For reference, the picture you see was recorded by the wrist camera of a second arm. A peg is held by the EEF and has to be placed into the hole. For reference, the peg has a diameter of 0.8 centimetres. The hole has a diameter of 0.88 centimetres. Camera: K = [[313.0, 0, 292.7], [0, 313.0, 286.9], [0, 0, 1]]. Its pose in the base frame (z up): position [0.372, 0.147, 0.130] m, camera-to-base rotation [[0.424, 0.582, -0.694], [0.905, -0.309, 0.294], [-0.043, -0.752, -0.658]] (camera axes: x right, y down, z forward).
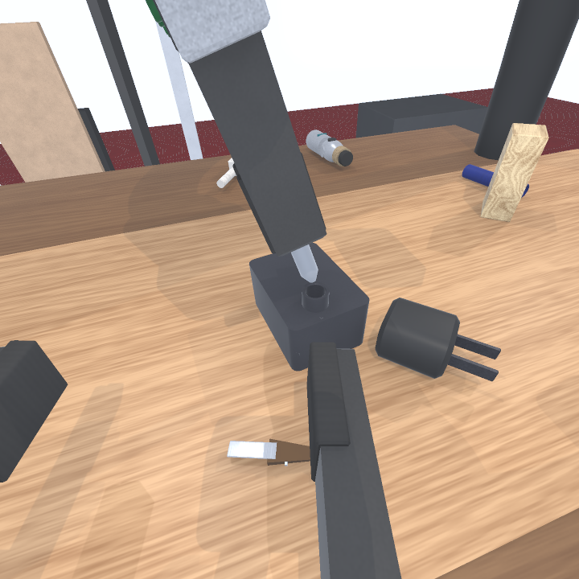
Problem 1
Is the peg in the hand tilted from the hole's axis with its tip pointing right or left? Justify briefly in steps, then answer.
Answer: Tip at [312, 280]
10 mm back along its center line: [305, 262]
If it were straight, that would be at [312, 262]
The difference has a component of 7.0 px left
At about 2.38 px/mm, that's 7.0 / 2.38 = 2.9 mm
Its top leans asin(2.9 / 10) = 17° that way, so its tip points right
Answer: Right

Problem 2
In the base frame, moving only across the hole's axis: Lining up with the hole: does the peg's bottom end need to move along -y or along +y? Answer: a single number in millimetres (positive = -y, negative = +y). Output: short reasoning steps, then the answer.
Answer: Move right ≈ 1.3 mm, along [0.47, 0.88, 0.00]
Move to the far side ≈ -2.9 mm, along [-0.88, 0.47, 0.00]
y: 1.3 × 0.88 + -2.9 × 0.47 = -0.2 mm
Answer: 0.2

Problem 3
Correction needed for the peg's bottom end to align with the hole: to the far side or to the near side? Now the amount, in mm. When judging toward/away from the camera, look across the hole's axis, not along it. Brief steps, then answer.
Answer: Tip at [312, 280], hole at [315, 290]
Gap along the axis ≈ 3.5 mm
Pushed straight in, it lands at [312, 286]
Its miss has a component of 4.3 px to the far side
Scale that way ≈ 1.49 px/mm
Offset = 4.3 / 1.49 = 2.9 mm
Answer: 2.9 mm to the near side

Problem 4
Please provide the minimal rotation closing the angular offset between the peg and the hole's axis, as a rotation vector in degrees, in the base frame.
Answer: [-15, 9, 0]

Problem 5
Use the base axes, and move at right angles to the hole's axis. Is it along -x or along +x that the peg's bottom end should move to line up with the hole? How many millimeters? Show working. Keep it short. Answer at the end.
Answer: Move right ≈ 1.3 mm, along [0.47, 0.88, 0.00]
Move to the far side ≈ -2.9 mm, along [-0.88, 0.47, 0.00]
x: 1.3 × 0.47 + -2.9 × -0.88 = 3.2 mm
Answer: 3.2 mm +x

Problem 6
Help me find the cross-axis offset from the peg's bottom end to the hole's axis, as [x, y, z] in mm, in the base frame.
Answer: [3.2, -0.2, 0.0]
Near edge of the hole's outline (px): [315, 297]
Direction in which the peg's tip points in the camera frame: [0.33, 0.73, 0.60]
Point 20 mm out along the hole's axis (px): [315, 253]
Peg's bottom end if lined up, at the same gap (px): [315, 284]
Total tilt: 17°
